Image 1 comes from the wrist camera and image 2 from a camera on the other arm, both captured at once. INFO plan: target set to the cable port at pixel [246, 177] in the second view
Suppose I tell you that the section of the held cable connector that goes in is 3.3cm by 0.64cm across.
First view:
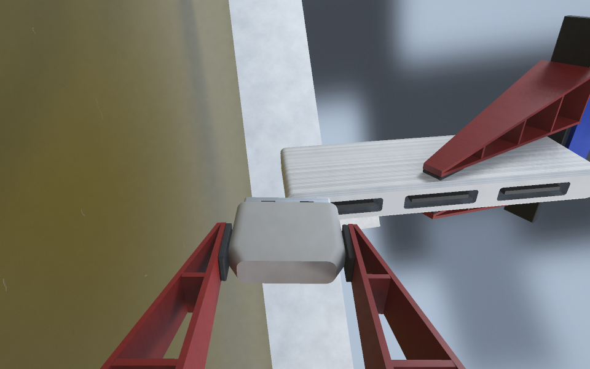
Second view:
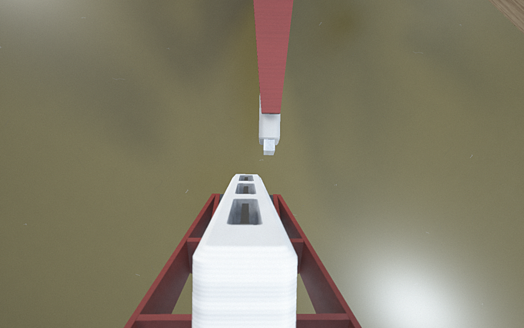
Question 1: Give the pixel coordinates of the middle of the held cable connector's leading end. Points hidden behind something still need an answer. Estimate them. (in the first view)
[287, 204]
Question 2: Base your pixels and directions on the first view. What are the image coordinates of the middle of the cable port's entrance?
[345, 207]
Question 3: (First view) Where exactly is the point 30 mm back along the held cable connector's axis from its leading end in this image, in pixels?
[286, 256]
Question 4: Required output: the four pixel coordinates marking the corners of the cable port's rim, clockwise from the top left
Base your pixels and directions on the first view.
[307, 204], [383, 197], [382, 211], [307, 217]
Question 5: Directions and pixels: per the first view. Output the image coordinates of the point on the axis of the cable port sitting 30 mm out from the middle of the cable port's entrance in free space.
[362, 253]
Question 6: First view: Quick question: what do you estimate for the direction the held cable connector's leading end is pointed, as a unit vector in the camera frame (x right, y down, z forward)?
[-0.01, -0.52, 0.86]
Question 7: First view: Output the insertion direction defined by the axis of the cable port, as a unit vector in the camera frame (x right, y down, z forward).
[-0.10, -0.52, 0.85]
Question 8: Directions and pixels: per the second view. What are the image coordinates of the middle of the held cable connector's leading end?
[268, 153]
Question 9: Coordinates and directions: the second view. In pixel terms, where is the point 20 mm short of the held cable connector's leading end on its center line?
[269, 119]
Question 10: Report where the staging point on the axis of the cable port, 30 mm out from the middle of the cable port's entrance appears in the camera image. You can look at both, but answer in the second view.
[247, 118]
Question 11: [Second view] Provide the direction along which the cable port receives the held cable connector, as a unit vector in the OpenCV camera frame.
[-0.02, 1.00, 0.05]
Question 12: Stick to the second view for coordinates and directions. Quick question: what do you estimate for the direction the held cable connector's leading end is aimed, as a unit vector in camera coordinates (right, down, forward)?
[-0.02, 1.00, -0.04]
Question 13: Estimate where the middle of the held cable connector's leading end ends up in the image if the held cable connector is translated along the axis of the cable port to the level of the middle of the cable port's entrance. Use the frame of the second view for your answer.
[268, 174]
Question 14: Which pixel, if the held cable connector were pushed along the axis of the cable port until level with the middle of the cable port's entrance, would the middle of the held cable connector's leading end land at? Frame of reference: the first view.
[285, 187]
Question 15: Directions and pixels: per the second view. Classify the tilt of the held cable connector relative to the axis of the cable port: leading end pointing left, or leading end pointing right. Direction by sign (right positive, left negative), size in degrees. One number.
0
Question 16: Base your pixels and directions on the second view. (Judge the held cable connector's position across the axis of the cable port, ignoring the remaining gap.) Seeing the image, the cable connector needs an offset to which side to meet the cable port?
The left
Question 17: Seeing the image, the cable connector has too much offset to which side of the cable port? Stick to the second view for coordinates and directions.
The right
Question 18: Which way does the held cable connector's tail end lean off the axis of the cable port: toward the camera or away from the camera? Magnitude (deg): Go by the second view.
away, 5 degrees
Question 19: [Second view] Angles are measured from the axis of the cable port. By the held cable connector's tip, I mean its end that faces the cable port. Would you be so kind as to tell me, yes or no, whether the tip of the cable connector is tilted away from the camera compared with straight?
No
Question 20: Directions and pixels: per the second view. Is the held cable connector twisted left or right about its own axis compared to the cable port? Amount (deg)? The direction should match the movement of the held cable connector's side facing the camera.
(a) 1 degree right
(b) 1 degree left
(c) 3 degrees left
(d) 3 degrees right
c
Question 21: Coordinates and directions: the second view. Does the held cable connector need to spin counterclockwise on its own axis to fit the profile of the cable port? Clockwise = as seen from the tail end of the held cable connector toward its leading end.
yes
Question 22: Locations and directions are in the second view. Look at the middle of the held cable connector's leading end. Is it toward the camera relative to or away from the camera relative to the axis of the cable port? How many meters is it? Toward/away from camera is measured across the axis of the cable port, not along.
away, 0.026 m
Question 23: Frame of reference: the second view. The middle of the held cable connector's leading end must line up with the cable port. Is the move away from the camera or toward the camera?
toward
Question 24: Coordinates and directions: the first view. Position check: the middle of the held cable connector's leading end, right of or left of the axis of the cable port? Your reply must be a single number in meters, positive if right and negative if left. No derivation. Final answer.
-0.023
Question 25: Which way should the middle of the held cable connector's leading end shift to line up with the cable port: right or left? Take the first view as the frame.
right
